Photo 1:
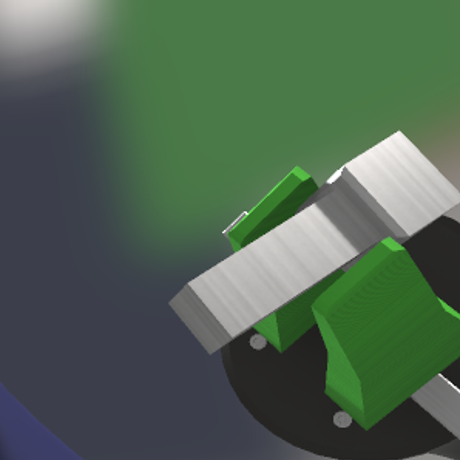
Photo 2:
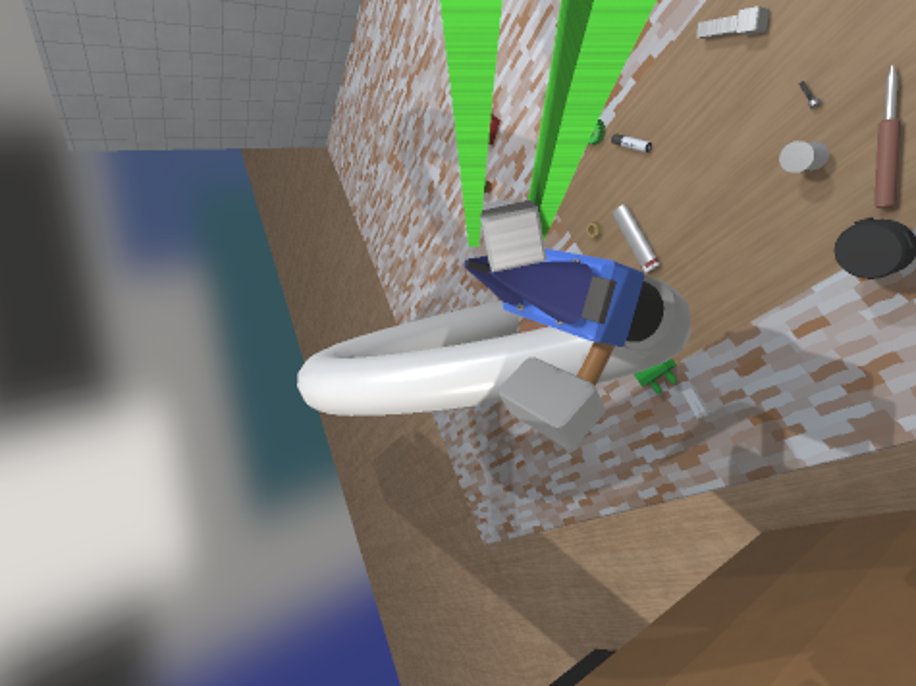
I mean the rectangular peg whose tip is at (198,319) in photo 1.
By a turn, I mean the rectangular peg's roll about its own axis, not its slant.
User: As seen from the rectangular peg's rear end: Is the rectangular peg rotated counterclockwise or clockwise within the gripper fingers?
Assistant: counterclockwise
